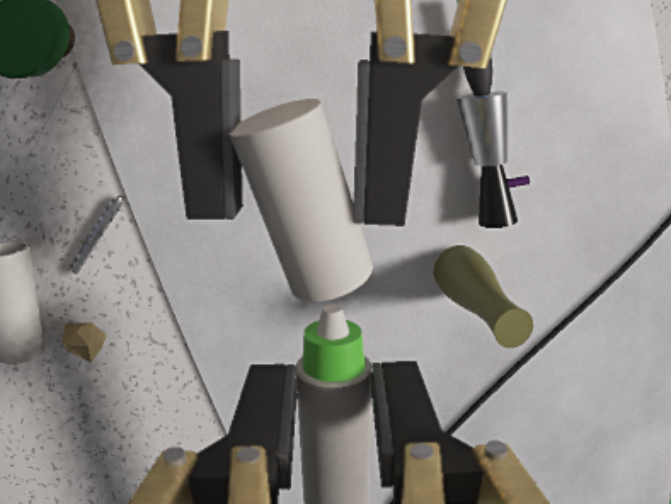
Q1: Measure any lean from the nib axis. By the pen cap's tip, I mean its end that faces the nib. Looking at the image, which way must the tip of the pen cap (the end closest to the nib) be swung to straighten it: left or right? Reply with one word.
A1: left

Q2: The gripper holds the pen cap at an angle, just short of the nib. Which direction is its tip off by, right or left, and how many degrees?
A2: Right, 15.8 degrees

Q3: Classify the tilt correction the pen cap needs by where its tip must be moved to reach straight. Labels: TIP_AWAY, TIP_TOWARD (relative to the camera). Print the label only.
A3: TIP_TOWARD

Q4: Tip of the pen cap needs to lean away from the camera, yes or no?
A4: No

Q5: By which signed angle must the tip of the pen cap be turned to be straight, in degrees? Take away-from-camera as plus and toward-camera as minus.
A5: -6.3°

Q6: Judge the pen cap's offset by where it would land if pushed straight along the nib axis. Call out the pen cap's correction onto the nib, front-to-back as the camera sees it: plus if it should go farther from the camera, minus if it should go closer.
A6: -3.8 mm

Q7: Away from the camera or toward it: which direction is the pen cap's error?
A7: Away from the camera.

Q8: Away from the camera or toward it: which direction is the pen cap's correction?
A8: Toward the camera.
